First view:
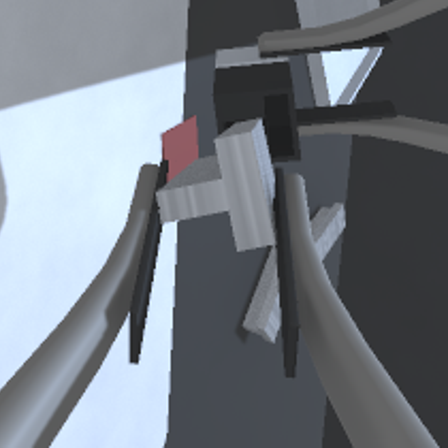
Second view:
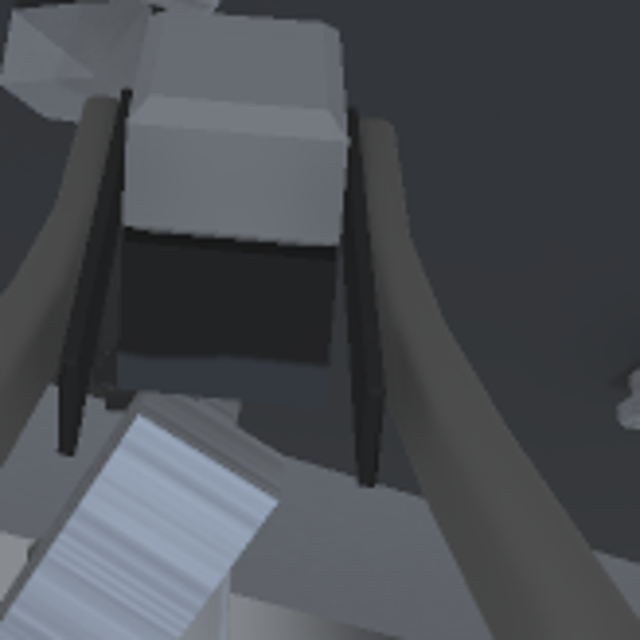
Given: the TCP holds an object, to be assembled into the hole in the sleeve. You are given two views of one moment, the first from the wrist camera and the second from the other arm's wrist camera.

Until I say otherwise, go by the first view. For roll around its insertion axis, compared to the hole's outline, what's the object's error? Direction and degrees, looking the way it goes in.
Counterclockwise 7°
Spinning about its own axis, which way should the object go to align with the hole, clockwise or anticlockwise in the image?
It should go clockwise.
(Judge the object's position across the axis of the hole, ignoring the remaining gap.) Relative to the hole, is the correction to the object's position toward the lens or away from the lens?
Toward the lens
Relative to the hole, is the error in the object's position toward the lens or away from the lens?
Away from the lens
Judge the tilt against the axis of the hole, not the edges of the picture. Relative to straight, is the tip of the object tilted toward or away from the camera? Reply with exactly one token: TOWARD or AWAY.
AWAY
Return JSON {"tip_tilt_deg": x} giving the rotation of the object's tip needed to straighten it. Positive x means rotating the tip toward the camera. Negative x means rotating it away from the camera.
{"tip_tilt_deg": 26}
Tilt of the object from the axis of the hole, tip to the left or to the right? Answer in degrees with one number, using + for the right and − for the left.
3
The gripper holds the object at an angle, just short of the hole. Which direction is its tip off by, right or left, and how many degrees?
Right, 3 degrees
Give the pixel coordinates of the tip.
[233, 162]
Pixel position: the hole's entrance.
[257, 128]
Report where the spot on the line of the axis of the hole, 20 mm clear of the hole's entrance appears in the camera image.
[259, 171]
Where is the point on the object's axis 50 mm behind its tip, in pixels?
[214, 192]
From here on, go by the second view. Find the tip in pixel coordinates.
[220, 399]
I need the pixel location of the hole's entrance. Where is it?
[224, 324]
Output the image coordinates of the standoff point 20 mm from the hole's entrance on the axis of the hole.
[214, 477]
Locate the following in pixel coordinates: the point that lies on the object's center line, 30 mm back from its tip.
[100, 574]
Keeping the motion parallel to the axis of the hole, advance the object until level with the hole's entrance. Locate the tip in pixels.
[227, 285]
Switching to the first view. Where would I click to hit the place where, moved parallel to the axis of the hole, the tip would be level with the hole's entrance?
[234, 130]
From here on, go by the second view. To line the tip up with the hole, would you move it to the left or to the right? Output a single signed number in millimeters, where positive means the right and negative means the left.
0
